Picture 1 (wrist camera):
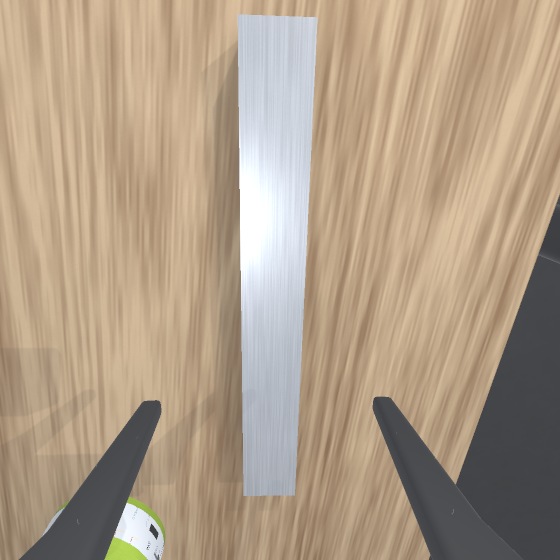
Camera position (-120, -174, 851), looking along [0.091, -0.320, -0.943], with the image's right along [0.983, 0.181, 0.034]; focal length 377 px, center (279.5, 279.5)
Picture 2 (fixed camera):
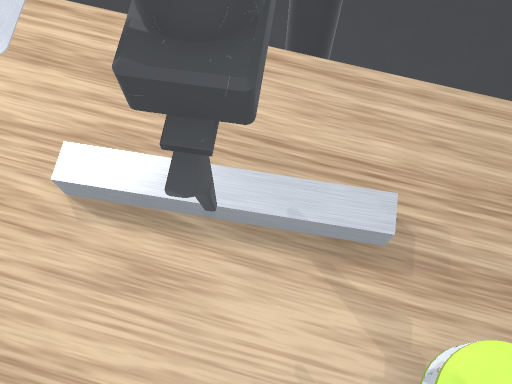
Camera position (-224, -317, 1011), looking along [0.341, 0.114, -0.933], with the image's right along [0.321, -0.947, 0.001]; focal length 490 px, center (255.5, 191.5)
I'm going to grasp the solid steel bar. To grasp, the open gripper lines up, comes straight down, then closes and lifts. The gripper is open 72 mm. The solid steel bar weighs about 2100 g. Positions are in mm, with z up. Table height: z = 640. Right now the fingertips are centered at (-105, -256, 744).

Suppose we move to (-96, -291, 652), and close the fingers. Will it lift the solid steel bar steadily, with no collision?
No.
